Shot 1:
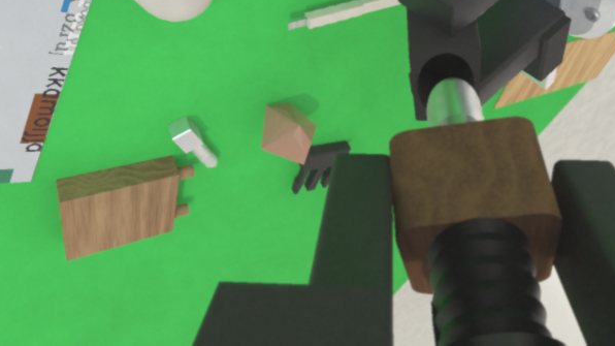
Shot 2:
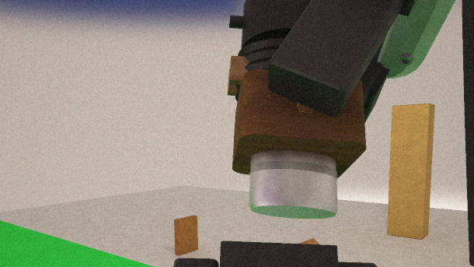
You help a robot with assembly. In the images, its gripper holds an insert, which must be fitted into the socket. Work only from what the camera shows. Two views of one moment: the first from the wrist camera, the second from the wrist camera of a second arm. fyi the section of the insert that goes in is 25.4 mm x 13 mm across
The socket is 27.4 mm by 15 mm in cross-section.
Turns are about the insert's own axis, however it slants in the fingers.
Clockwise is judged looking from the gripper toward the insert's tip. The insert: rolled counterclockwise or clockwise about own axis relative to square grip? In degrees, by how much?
Counterclockwise, 10°
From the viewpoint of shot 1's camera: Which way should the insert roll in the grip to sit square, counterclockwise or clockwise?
Clockwise
